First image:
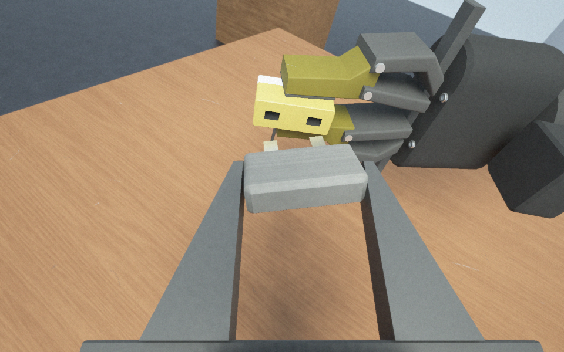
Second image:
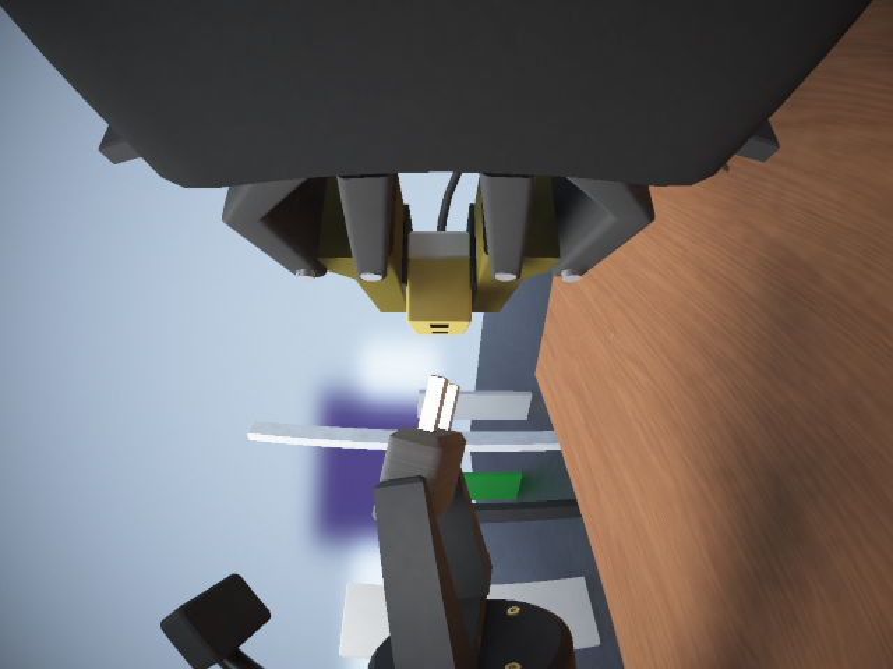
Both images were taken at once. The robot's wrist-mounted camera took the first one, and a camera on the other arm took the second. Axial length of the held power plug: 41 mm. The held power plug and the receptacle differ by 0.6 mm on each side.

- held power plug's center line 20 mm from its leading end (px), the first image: (299, 165)
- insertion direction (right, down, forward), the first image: [0.02, -0.75, 0.66]
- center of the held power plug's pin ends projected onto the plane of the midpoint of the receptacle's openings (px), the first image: (292, 122)

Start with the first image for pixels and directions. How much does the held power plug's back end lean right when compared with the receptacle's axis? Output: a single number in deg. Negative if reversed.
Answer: +7

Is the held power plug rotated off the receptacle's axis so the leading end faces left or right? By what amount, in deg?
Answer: 7 degrees left
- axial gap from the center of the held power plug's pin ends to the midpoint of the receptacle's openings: 15.2 mm
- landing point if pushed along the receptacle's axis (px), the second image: (447, 329)
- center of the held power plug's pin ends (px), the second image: (447, 380)

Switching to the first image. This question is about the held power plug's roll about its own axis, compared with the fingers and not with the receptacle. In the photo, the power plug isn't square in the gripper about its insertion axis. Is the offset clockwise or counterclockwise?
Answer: Counterclockwise

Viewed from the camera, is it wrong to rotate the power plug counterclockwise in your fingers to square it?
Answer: Yes
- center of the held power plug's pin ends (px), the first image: (292, 141)
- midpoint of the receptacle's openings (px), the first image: (293, 118)

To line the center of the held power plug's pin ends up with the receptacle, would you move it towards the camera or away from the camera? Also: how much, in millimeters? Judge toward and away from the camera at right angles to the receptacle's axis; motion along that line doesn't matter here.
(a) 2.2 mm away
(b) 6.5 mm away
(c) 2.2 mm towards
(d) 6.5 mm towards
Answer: c

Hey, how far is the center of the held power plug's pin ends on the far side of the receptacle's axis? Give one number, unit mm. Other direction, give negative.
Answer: +2.2
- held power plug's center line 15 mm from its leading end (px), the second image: (436, 430)
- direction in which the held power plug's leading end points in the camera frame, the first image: [-0.10, -0.59, 0.80]
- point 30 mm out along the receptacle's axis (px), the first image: (293, 160)

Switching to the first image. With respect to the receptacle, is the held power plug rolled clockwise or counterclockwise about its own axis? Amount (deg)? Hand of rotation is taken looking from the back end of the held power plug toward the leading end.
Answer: 12 degrees counterclockwise

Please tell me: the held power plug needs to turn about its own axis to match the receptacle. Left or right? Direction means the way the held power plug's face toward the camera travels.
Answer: right
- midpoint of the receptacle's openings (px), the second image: (439, 329)
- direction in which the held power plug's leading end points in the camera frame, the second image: [0.22, -0.96, 0.17]

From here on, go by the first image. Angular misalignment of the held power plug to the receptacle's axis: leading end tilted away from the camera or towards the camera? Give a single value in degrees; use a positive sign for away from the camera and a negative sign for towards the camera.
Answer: +12

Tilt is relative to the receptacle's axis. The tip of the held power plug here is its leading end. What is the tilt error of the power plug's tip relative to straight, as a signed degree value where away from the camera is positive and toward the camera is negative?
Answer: +12°
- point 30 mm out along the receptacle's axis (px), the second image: (439, 430)
